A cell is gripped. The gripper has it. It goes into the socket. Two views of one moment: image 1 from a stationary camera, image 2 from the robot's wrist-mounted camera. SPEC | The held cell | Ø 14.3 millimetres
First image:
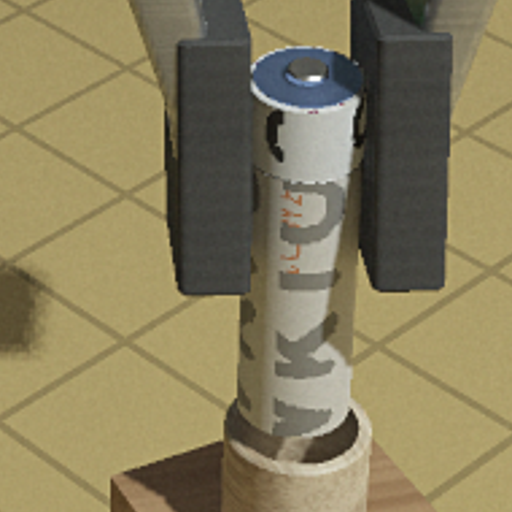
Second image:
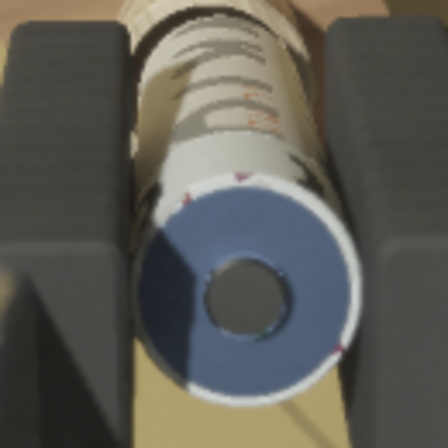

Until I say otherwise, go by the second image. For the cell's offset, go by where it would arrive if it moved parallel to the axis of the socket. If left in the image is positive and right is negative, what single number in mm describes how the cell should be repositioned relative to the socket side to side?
+0.8 mm
